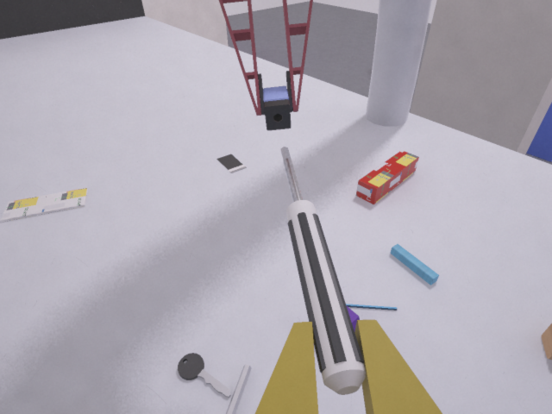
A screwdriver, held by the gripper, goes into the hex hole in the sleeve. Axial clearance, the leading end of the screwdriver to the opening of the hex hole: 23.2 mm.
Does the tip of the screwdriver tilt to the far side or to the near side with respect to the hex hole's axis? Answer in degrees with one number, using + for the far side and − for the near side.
-1.1
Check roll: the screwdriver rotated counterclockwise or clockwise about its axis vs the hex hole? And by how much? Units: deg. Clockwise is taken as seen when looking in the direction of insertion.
Unclear from this view: probably between 9.0 deg clockwise and 24.0 deg counterclockwise. A closer look or another angle would help.
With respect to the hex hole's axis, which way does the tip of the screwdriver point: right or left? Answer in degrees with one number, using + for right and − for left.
-4.5
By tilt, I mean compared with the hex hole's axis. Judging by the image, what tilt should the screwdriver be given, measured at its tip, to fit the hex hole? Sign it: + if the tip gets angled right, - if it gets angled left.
4.5°
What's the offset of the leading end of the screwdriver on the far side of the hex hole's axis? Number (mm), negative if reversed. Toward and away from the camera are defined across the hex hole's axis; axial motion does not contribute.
4.5
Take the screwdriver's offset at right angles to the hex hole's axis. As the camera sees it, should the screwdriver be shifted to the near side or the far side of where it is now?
the near side
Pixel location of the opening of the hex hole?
(278, 117)
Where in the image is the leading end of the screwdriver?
(284, 149)
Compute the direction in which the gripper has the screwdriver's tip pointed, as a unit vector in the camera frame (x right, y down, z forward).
[-0.13, -0.68, 0.72]
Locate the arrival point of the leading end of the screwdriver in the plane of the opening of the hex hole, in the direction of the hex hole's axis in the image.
(281, 125)
